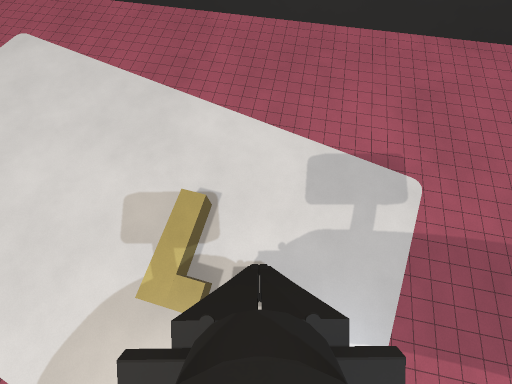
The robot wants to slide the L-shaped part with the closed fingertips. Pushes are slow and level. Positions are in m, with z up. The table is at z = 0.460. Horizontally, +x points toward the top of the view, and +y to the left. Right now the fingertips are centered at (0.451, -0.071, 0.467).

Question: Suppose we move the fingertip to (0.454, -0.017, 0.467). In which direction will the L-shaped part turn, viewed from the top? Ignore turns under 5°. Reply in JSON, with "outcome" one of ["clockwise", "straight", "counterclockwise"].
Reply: {"outcome": "clockwise"}

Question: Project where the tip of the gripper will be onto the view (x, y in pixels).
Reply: (181, 272)
